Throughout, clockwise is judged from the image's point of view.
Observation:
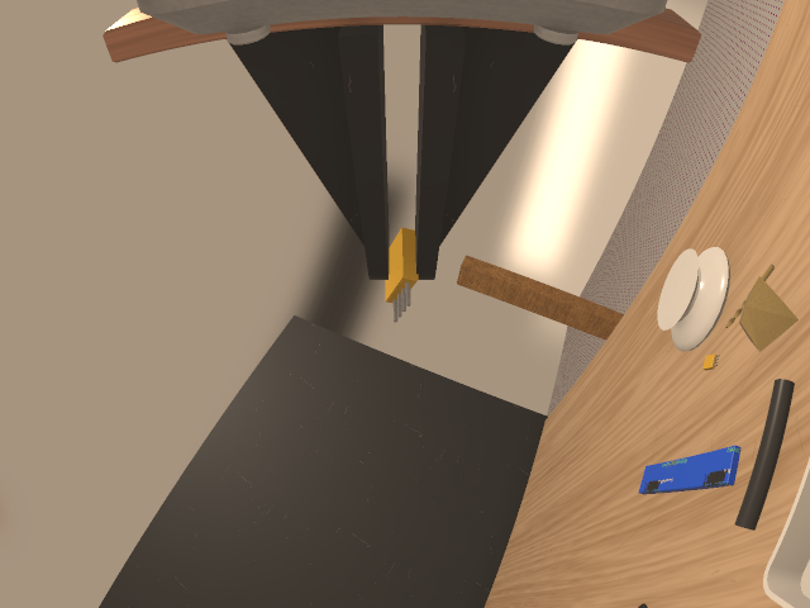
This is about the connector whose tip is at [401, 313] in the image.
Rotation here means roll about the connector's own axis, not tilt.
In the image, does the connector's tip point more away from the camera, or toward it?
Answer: Toward
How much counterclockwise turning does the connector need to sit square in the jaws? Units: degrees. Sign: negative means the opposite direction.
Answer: 22
